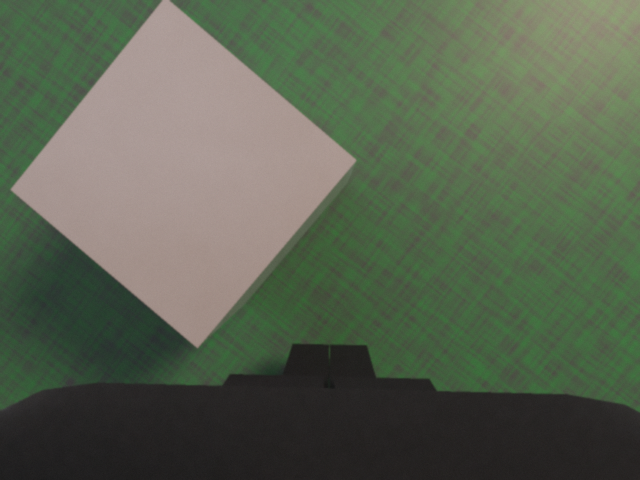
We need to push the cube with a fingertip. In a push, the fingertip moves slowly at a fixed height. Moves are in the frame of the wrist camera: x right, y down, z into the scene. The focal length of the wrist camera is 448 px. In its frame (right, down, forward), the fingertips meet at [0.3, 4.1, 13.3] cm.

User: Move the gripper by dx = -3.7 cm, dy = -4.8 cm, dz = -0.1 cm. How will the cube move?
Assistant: It slides, and turns clockwise by about 50° (seen from above).

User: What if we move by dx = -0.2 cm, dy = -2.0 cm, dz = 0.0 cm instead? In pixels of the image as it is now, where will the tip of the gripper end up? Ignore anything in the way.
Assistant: [322, 310]

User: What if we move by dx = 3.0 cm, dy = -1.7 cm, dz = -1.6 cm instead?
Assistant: [444, 331]

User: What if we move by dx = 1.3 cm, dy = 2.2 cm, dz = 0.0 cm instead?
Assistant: [373, 454]
